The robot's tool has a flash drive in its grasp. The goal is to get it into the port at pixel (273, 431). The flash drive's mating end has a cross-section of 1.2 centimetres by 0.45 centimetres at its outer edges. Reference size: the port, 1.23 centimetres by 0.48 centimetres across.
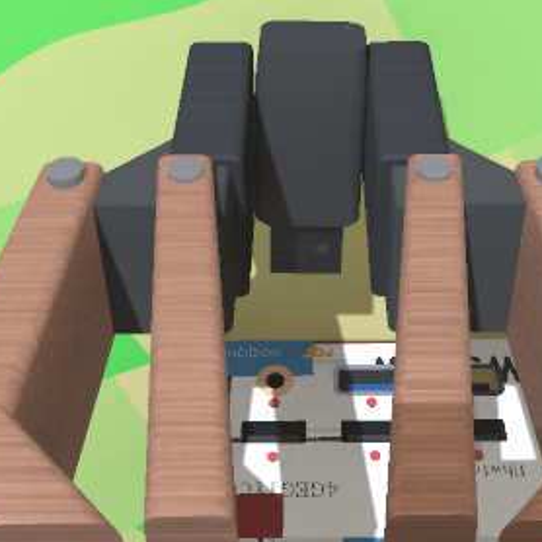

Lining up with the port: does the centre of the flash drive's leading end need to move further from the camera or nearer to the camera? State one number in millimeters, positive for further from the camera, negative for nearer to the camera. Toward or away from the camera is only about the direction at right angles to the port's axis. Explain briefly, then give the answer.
Leading end at (305, 265), port at (273, 431)
Gap along the axis ≈ 39.8 mm
Pushed straight in, it lands at (306, 412)
Its miss has a component of 18.1 px further from the camera
Scale that way ≈ 4.65 px/mm
Offset = 18.1 / 4.65 = 3.9 mm
=> -3.9
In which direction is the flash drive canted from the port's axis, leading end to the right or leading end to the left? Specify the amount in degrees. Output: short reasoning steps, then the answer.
Leading end at (305, 265)
30 mm back along its center line: (310, 117)
If it were straight, that would be at (304, 126)
The difference has a component of 6.7 px to the right
At about 6.47 px/mm, that's 6.7 / 6.47 = 1.0 mm
Its rear end leans asin(1.0 / 30) = 2° that way, so its leading end points to the left
=> left, 2°
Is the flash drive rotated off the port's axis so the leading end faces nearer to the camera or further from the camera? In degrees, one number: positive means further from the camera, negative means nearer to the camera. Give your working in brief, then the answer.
Leading end at (305, 265)
30 mm back along its center line: (310, 117)
If it were straight, that would be at (304, 126)
The difference has a component of 9.9 px further from the camera
At about 4.03 px/mm, that's 9.9 / 4.03 = 2.5 mm
Its rear end leans asin(2.5 / 30) = 5° that way, so its leading end points nearer to the camera
=> -5
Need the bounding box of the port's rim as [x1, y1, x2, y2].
[240, 420, 306, 443]
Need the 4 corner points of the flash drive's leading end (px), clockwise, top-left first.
(270, 255), (340, 257), (340, 275), (269, 274)
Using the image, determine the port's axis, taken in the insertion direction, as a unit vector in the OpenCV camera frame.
[0.00, 0.85, 0.53]
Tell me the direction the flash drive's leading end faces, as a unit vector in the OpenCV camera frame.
[-0.03, 0.89, 0.46]
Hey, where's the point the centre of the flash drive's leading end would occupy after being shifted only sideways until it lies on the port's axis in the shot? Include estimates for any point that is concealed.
(268, 284)
